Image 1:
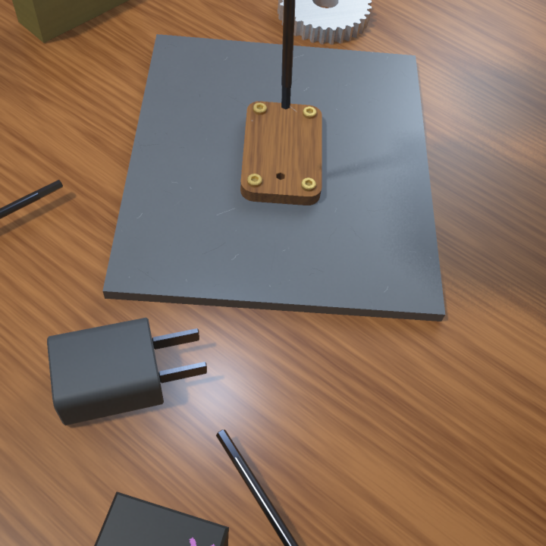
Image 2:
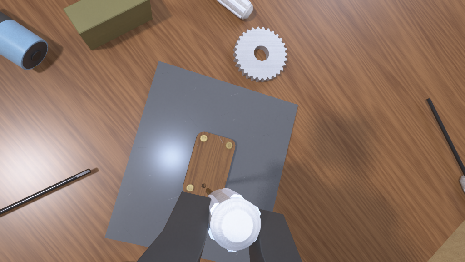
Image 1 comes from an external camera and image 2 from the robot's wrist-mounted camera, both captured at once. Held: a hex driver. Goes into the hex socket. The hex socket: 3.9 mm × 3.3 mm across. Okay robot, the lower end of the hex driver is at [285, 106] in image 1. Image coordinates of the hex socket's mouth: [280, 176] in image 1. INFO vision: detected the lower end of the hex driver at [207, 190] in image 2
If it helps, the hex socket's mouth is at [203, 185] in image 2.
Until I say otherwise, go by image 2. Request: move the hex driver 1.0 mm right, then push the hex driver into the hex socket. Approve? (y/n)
No. Swing the hex driver's tail end 3° right, pivoting on its tip. Then make that move, and push it straight in.
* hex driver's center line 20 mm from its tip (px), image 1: [287, 60]
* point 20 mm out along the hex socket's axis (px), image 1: [284, 140]
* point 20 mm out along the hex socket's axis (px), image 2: [206, 188]
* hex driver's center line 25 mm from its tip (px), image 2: [210, 193]
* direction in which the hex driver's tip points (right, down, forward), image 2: [-0.14, 0.11, 0.98]
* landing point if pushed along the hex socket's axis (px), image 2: [202, 185]
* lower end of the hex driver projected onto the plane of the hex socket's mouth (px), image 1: [278, 175]
